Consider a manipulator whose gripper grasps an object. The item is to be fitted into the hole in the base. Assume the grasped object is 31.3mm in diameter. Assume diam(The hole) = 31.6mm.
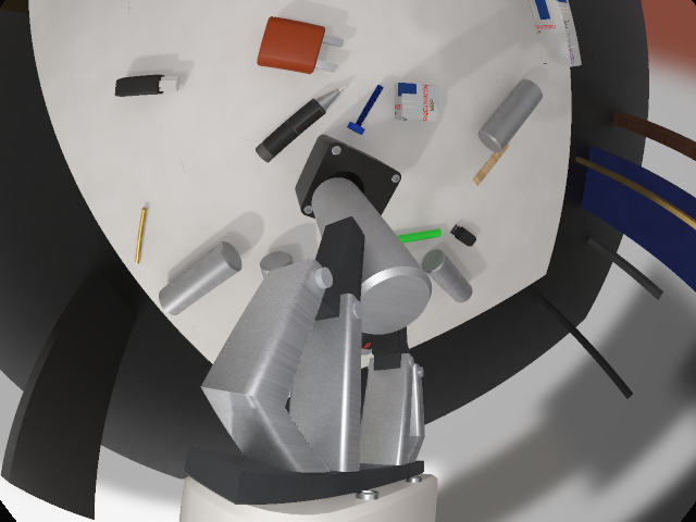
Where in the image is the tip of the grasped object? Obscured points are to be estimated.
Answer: (336, 200)

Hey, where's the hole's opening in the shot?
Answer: (343, 192)

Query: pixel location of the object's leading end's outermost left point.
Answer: (314, 202)

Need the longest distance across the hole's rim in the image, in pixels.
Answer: 43 px

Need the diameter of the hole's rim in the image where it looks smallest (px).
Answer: 39 px

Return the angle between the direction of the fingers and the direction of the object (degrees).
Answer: 24°

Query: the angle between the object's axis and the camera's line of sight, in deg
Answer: 25°

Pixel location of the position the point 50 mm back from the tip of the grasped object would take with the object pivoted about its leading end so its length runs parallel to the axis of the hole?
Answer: (360, 238)

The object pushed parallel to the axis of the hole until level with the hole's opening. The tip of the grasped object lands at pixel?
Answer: (328, 188)

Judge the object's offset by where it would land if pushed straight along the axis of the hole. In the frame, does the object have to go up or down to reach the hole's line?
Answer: It has to go down in the frame.

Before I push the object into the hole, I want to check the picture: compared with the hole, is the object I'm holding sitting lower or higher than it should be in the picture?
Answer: higher

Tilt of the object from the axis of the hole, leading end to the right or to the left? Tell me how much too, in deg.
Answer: right, 2°

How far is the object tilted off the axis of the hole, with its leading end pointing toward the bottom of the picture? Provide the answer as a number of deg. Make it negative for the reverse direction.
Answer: -1
